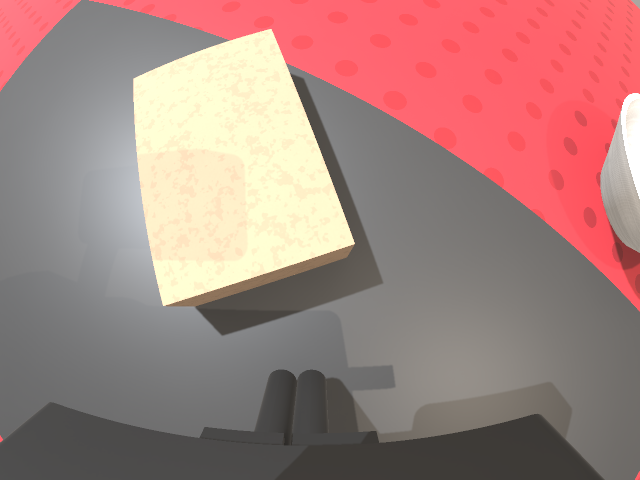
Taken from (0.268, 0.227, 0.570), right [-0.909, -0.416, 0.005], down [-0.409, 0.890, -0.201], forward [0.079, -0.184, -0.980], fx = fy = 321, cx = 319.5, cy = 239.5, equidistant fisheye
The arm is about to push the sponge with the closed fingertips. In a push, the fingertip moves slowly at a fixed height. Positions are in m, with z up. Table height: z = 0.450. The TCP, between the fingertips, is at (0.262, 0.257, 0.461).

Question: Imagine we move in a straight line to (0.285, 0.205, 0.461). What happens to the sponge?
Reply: It slides, and turns counterclockwise by about 10° (seen from above).
